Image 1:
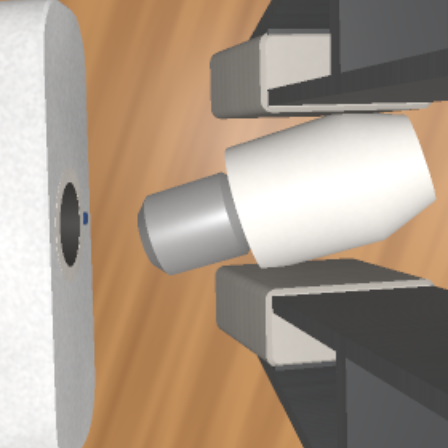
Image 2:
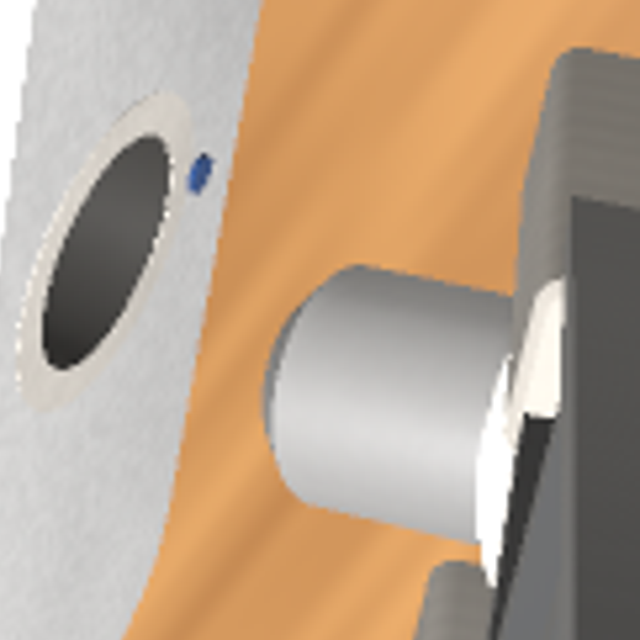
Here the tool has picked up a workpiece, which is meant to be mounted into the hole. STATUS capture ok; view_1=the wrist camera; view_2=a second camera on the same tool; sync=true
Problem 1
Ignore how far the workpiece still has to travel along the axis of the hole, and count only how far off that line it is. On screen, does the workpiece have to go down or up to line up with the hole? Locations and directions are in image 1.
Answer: Up
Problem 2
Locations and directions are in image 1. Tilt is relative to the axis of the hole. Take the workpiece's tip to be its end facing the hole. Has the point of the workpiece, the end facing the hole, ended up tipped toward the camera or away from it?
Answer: Away from it
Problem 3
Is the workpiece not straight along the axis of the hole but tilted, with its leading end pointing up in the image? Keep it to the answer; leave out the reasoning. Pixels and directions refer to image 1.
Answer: no
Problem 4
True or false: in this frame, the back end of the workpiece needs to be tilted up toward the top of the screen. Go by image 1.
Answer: False
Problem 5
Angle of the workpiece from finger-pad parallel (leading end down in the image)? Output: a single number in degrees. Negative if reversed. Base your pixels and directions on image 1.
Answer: 17
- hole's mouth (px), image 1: (70, 224)
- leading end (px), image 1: (148, 238)
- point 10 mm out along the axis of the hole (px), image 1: (140, 223)
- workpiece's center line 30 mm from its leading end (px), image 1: (369, 172)
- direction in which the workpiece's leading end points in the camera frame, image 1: [-0.90, 0.30, 0.31]
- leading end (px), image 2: (309, 378)
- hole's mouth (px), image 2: (107, 252)
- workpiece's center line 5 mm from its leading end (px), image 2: (401, 399)
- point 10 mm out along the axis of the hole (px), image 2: (296, 333)
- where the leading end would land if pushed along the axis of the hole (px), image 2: (100, 288)
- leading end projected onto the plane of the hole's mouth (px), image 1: (70, 238)
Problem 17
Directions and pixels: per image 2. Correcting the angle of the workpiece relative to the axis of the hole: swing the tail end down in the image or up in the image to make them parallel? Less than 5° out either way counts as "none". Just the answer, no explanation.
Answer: down
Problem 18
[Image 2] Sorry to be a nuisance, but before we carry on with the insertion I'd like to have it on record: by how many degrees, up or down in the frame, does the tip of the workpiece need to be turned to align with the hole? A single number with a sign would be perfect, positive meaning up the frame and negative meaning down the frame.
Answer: +9°
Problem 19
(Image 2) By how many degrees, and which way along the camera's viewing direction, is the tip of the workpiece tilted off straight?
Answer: 15° away from the camera
